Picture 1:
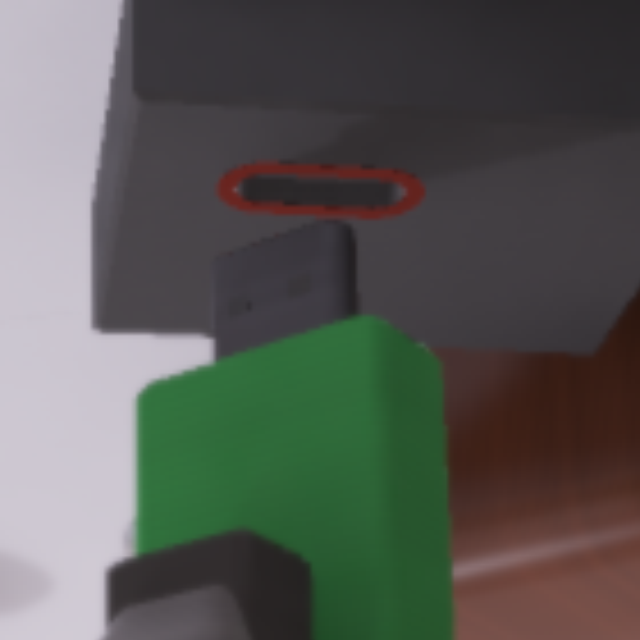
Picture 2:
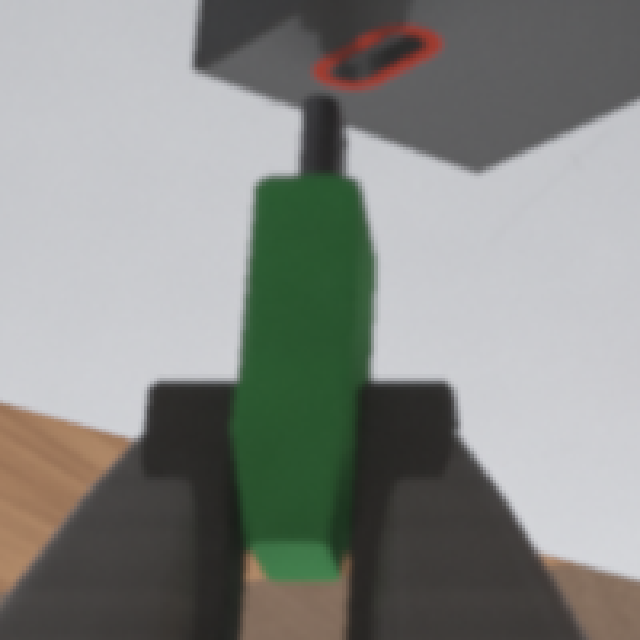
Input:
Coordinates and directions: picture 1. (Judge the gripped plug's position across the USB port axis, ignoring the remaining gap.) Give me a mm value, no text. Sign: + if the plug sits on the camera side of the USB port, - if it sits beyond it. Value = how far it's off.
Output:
2
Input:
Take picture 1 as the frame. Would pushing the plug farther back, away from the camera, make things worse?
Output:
No
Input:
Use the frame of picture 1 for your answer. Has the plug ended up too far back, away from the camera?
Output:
No
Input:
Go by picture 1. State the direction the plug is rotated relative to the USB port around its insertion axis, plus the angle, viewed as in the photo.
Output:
counterclockwise, 43°
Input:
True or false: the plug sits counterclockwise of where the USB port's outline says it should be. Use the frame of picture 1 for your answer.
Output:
True.
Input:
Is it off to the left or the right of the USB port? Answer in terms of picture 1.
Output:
left
